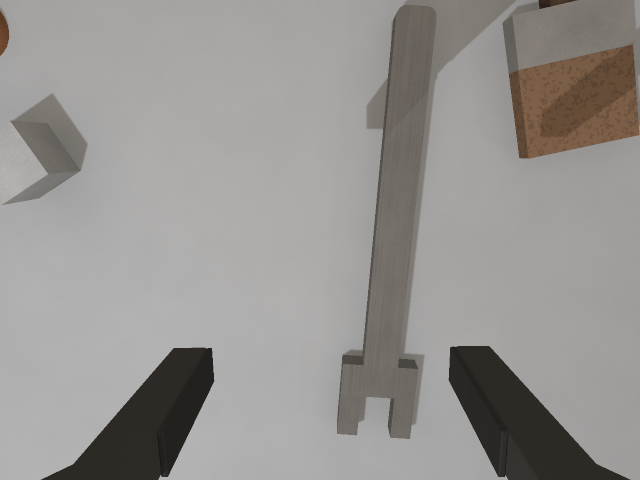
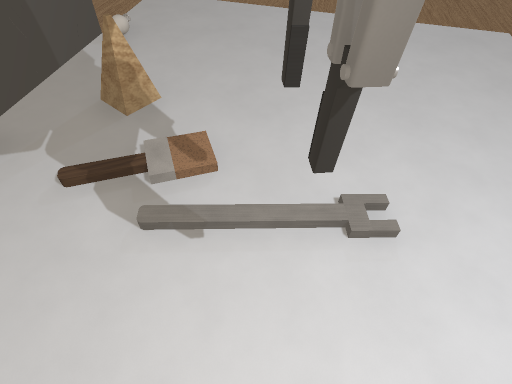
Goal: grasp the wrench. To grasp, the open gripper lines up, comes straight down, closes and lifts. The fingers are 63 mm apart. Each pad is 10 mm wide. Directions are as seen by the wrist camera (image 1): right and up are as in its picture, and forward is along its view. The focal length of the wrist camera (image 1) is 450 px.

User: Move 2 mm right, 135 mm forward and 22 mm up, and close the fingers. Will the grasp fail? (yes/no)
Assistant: yes

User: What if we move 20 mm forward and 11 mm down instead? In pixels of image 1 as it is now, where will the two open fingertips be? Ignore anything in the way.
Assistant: [228, 380] and [430, 380]

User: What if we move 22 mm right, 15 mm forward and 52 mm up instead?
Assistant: [298, 177] and [509, 174]

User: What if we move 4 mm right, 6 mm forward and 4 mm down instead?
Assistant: [231, 373] and [455, 372]
